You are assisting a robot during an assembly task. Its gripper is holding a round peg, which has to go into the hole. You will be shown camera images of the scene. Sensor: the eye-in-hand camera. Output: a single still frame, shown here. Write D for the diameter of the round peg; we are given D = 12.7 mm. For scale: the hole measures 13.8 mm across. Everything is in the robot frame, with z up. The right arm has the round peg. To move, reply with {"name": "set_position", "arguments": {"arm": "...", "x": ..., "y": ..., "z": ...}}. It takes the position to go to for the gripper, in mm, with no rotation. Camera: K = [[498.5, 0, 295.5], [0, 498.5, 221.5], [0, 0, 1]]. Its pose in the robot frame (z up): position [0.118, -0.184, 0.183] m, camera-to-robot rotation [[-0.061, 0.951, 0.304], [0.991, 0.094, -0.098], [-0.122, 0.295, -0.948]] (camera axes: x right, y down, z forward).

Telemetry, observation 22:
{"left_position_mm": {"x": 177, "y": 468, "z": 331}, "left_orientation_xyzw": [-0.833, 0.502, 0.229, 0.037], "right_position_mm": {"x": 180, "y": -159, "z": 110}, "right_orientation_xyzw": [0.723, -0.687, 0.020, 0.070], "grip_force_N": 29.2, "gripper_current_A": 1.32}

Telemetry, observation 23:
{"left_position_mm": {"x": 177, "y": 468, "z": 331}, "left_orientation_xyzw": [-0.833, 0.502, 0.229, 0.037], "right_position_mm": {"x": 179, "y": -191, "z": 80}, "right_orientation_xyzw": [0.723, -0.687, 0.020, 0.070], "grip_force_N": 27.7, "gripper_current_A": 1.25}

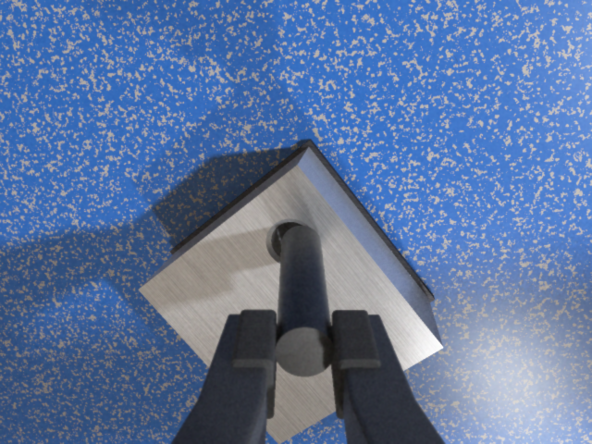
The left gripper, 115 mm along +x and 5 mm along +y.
{"name": "set_position", "arguments": {"arm": "left", "x": 292, "y": 473, "z": 331}}
